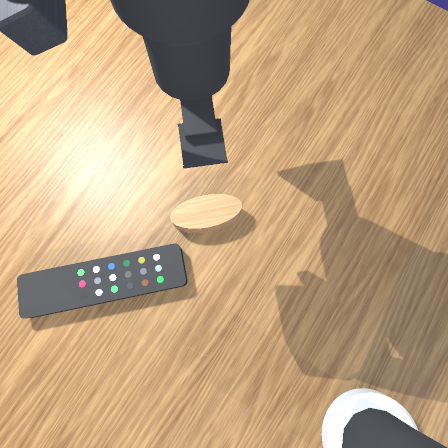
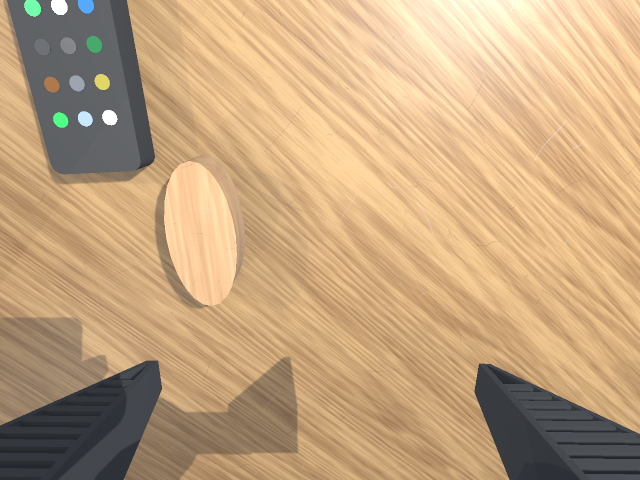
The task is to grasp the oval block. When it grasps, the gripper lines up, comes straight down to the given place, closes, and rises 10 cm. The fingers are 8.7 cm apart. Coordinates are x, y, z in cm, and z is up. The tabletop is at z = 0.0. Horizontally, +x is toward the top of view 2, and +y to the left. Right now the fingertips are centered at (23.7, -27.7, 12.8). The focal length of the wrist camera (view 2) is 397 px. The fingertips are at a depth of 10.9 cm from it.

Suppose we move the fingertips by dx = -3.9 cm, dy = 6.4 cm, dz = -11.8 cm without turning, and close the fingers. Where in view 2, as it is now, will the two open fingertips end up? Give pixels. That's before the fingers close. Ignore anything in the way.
(137, 300) and (285, 301)

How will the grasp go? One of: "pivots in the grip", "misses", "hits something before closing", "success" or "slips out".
slips out
